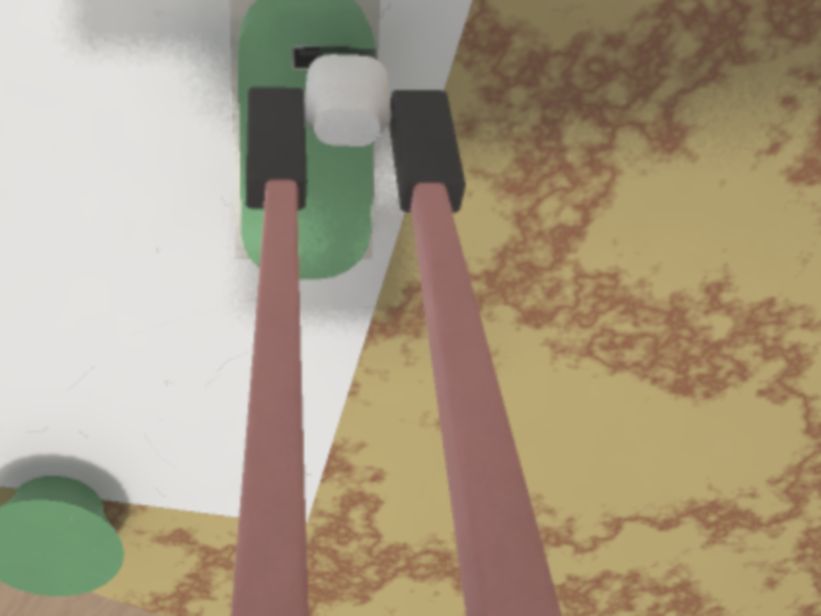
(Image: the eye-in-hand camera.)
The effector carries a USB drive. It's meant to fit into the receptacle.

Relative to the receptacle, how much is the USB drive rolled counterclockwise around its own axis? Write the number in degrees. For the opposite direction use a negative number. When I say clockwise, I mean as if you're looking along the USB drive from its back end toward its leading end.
-2
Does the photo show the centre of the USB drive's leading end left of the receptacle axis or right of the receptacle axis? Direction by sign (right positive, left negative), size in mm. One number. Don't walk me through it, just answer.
6
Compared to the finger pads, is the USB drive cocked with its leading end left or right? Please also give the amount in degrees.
Right, 5°
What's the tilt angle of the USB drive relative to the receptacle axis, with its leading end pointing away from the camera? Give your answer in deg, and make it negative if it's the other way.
-1
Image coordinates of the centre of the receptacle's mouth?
[321, 57]
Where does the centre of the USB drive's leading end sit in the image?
[347, 57]
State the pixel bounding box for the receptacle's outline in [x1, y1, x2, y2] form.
[293, 46, 349, 67]
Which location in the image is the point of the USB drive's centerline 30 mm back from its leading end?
[346, 112]
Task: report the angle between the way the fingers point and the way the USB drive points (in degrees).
19°
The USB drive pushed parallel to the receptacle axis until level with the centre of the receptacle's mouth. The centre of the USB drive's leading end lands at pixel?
[346, 54]
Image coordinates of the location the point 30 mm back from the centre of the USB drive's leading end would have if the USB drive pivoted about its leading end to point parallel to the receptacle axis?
[360, 105]
